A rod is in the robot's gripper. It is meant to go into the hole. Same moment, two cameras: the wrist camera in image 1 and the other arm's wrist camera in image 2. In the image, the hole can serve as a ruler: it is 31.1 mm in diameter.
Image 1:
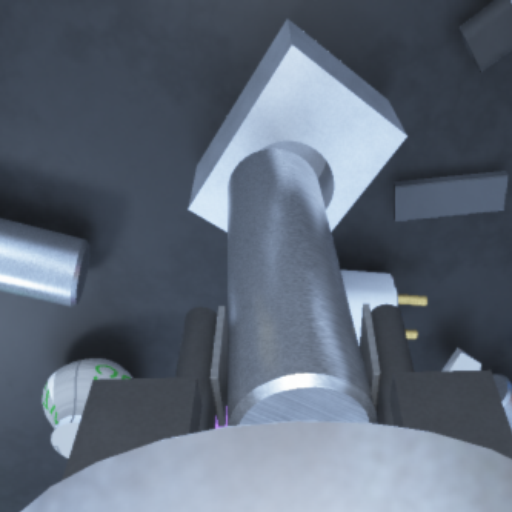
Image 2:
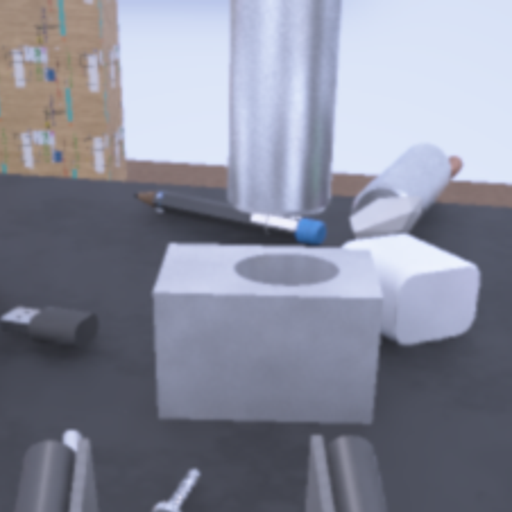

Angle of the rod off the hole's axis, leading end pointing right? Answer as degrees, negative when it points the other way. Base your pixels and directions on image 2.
-1
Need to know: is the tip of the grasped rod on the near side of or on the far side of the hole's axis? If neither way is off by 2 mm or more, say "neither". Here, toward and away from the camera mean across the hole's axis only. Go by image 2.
near side
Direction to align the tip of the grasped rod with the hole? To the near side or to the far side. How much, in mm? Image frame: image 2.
9 mm to the far side
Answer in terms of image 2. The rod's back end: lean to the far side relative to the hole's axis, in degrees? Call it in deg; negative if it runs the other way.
3
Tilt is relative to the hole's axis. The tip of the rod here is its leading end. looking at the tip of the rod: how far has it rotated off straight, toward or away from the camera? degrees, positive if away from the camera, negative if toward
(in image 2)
-3°
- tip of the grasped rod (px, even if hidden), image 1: (273, 191)
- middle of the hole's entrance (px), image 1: (288, 186)
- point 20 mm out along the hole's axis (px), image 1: (291, 213)
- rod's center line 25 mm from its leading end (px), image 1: (278, 232)
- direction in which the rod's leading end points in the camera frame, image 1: [-0.13, -0.67, 0.73]
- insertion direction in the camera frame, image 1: [-0.10, -0.65, 0.76]
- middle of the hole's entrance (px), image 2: (286, 268)
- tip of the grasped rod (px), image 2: (278, 206)
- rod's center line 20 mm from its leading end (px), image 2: (281, 128)
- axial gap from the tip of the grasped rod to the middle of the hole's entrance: 20 mm
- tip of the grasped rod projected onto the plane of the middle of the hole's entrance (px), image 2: (276, 277)
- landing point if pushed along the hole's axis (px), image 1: (272, 165)
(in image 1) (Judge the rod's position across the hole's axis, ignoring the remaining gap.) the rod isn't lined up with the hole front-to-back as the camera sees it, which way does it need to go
back, away from the camera
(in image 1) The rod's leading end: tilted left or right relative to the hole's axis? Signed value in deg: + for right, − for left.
-2
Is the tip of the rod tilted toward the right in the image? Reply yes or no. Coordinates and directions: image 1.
no
